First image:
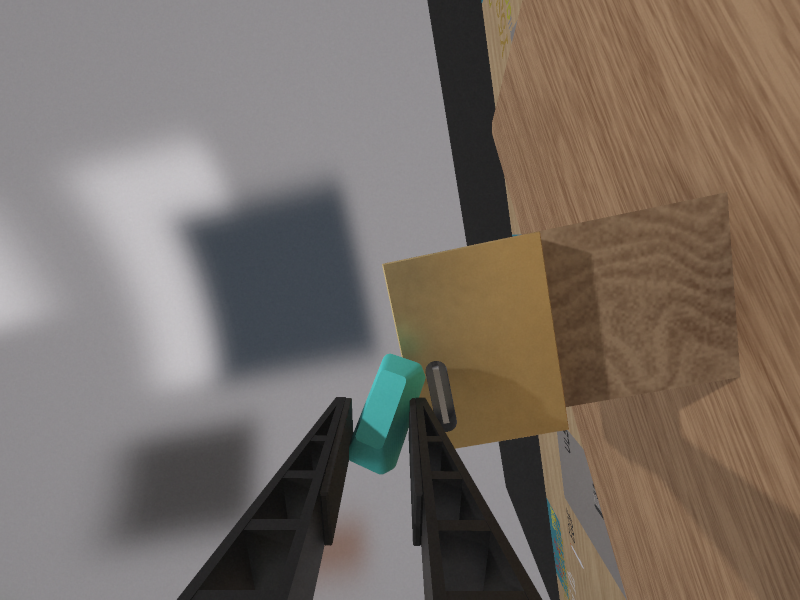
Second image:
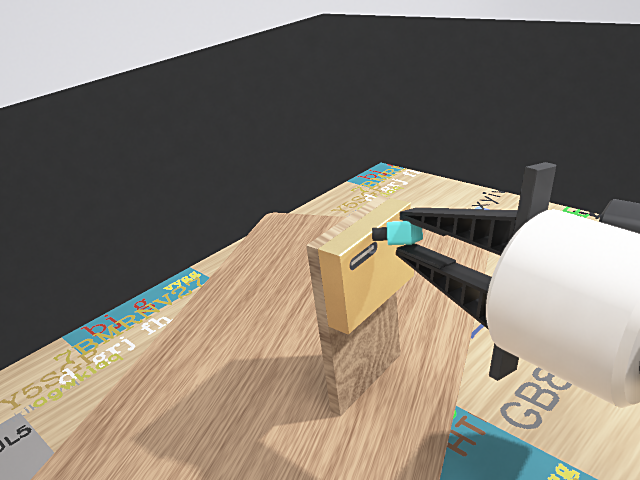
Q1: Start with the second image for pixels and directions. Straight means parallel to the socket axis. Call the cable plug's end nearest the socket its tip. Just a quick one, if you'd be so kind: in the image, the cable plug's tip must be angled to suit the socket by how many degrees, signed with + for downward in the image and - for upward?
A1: -19°
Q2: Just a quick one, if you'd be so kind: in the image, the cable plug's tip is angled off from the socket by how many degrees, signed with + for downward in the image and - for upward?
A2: +19°
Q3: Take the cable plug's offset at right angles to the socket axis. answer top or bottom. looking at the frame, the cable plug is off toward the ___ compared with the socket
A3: top
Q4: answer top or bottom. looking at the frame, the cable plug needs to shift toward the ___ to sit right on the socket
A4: bottom
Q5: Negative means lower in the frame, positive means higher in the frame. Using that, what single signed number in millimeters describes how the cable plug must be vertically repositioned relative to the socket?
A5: -13.1 mm
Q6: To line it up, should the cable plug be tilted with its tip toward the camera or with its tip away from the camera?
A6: Tilt it 27° with its tip away from the camera.
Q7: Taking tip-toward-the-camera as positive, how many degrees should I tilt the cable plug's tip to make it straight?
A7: -27 degrees
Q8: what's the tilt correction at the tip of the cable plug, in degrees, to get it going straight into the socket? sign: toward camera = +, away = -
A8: -27°
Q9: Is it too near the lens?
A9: Yes
